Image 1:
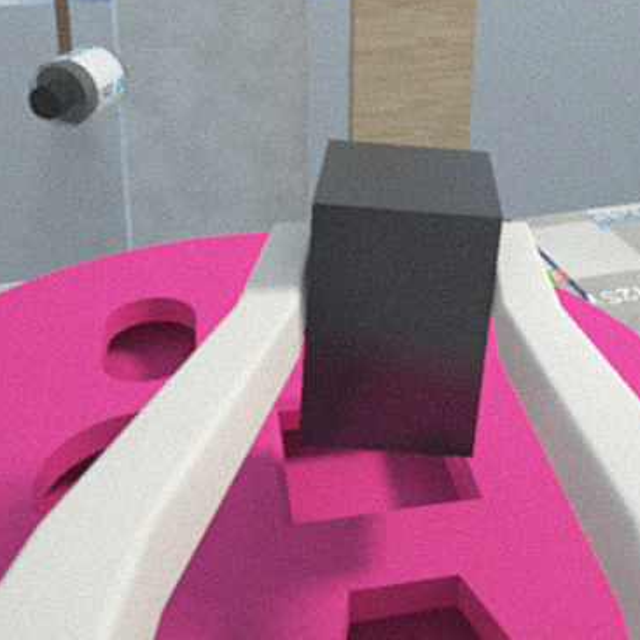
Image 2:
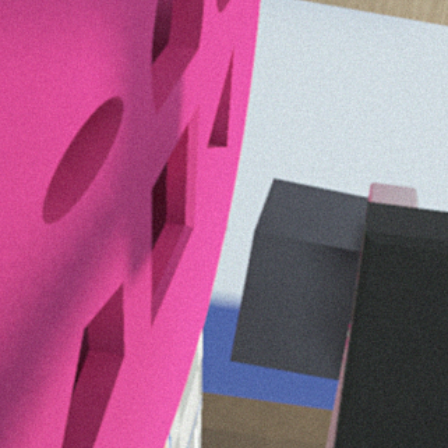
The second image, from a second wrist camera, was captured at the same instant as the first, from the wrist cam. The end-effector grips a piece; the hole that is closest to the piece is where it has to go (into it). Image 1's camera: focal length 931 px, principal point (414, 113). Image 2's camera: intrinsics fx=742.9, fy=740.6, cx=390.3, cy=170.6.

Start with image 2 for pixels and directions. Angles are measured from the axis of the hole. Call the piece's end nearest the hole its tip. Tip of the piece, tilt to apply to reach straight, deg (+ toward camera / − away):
-2°

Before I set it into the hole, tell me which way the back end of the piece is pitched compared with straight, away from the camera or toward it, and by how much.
Away from the camera by 2°

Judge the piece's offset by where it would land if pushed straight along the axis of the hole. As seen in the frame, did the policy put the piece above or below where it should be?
Below

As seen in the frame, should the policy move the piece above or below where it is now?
Above

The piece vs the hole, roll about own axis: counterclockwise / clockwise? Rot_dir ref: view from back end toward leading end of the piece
Clockwise

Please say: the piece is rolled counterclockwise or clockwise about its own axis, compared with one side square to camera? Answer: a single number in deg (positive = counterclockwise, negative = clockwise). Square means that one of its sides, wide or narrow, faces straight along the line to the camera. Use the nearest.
28

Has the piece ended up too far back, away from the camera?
No

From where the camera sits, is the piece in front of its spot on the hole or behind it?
in front

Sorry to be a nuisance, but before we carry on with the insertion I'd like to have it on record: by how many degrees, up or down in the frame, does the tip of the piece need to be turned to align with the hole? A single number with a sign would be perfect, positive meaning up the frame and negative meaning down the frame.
-2°

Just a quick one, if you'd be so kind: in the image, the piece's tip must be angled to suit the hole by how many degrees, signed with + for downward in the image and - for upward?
+2°

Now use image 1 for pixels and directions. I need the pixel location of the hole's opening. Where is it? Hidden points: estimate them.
(367, 445)

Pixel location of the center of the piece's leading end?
(388, 399)

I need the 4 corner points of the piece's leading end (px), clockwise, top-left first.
(315, 349), (464, 360), (473, 458), (297, 445)

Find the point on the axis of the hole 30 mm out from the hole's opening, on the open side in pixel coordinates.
(370, 320)

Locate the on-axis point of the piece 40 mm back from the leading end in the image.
(405, 206)

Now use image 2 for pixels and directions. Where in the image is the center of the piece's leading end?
(252, 264)

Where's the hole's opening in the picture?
(176, 211)

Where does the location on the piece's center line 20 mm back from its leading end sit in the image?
(340, 281)

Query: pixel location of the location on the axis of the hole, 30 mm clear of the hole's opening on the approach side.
(302, 231)

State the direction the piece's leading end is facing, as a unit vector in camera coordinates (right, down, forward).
[-0.97, -0.20, -0.10]

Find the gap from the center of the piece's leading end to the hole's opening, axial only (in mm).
20.8 mm

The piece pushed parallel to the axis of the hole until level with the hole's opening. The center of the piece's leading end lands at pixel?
(159, 249)

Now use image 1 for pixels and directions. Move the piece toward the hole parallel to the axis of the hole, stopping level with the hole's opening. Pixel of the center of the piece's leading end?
(385, 488)
